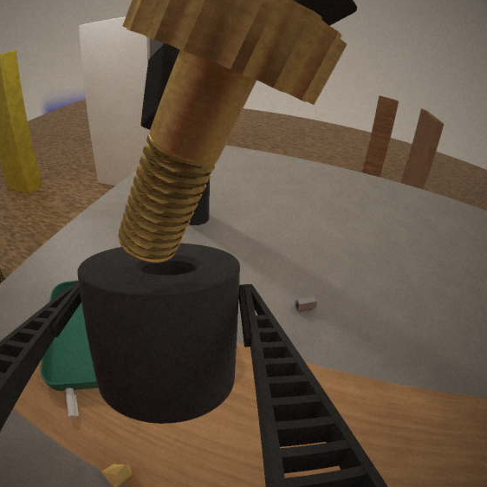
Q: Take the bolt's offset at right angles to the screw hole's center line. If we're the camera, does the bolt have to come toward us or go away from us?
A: away from us

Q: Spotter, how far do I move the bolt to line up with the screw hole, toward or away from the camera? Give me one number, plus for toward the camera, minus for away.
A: -14.1 mm

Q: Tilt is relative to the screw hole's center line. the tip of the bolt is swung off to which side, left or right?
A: left

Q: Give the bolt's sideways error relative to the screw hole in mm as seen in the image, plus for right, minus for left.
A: -7.2 mm

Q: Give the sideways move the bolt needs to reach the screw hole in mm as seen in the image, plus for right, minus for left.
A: +7.2 mm

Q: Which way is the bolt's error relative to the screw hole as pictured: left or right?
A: Left

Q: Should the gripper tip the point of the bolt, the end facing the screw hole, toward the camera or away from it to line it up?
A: Toward the camera
